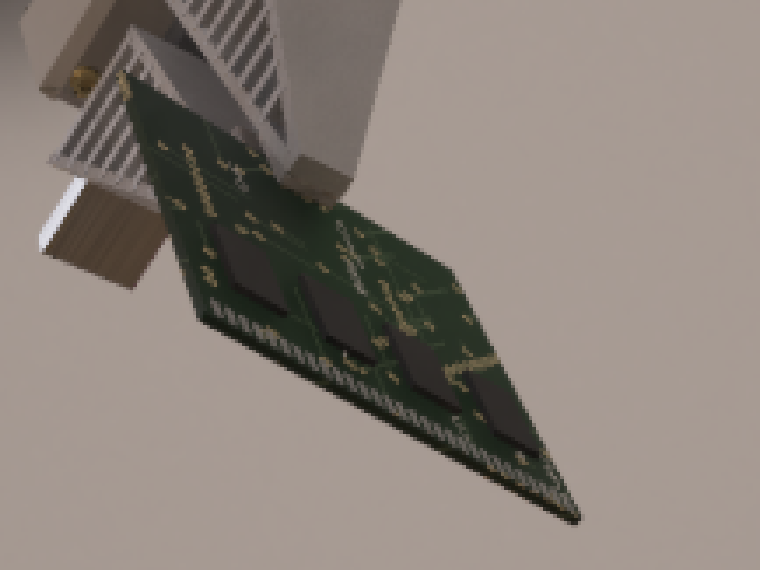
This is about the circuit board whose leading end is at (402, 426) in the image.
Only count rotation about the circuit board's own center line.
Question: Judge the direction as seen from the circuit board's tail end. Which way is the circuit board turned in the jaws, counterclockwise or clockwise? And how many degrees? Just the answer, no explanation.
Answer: Counterclockwise, 6 deg

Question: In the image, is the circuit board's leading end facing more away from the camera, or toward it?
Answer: Toward
